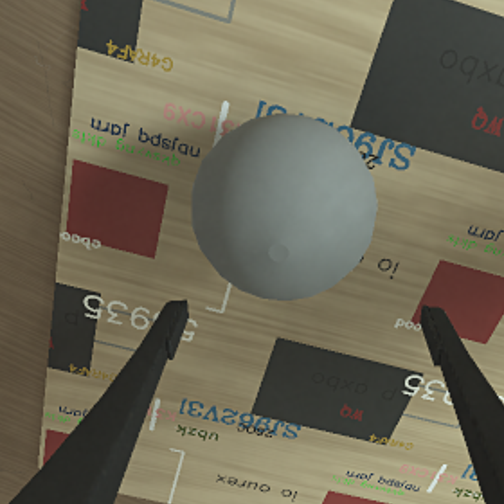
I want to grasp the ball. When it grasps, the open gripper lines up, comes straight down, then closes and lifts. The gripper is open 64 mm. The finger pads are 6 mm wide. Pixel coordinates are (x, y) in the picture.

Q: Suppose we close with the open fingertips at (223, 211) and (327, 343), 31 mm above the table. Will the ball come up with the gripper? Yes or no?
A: No
